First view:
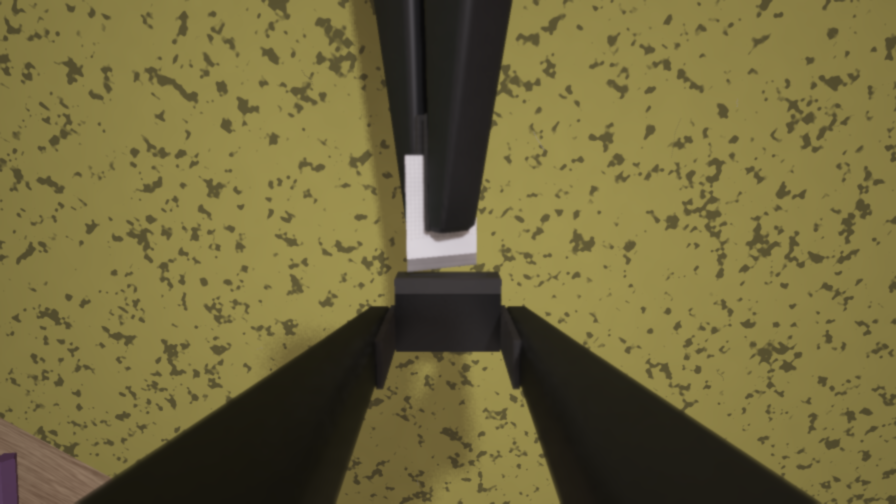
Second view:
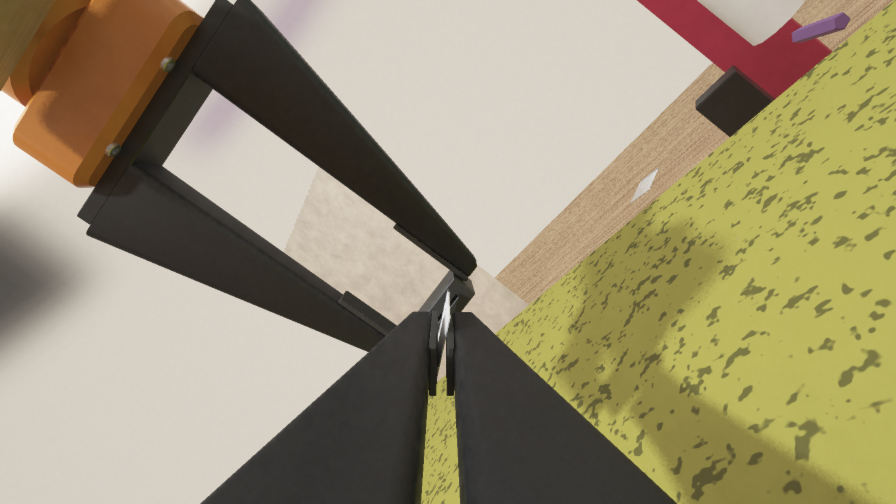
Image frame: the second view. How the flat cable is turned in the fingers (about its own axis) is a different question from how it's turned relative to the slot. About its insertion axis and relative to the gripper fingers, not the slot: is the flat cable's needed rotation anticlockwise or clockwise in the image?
anticlockwise
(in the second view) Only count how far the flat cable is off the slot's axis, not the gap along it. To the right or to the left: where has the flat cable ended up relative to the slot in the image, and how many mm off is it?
To the right, 1.7 mm
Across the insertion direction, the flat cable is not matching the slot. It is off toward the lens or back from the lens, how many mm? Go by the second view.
Toward the lens, 0.8 mm.
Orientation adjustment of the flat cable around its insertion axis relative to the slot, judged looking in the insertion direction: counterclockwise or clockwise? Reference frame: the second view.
clockwise
